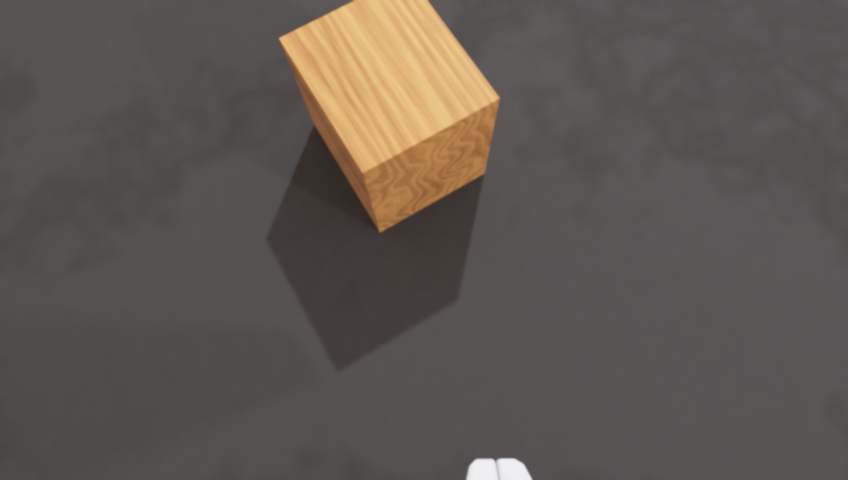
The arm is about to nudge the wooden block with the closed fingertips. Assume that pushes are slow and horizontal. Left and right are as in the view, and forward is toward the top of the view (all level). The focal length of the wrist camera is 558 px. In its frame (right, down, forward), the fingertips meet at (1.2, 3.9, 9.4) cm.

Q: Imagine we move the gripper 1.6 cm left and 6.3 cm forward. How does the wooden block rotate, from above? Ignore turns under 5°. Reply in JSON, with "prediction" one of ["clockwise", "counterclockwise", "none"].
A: {"prediction": "none"}
